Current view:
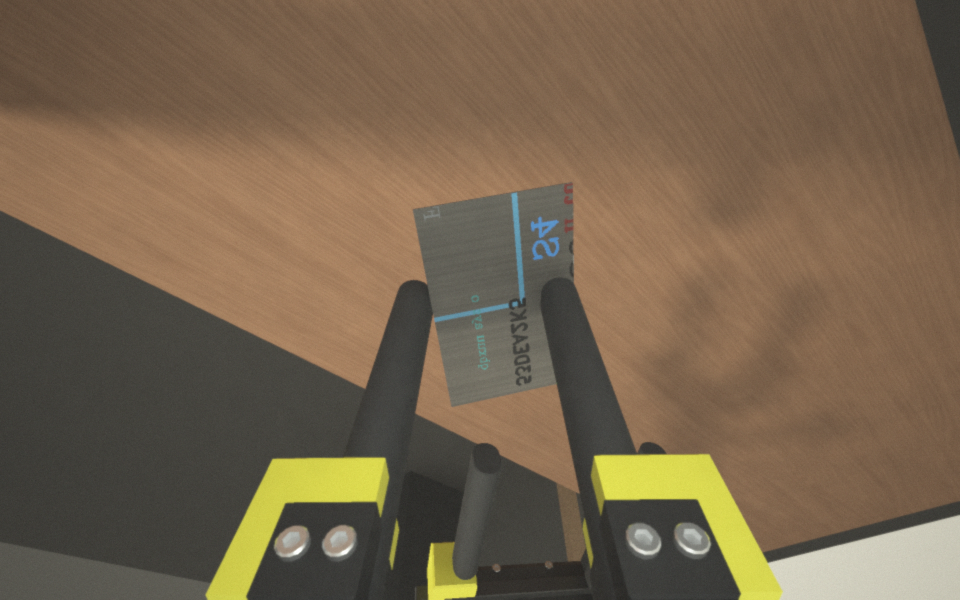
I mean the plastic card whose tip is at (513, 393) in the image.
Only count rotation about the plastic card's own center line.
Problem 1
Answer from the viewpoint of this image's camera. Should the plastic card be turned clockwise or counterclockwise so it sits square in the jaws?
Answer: Clockwise

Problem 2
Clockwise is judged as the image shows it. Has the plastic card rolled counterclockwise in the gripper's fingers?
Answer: Yes

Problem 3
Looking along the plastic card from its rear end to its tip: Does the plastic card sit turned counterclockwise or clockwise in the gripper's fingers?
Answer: Counterclockwise

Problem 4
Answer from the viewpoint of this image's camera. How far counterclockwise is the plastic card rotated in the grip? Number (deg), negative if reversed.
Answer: 11
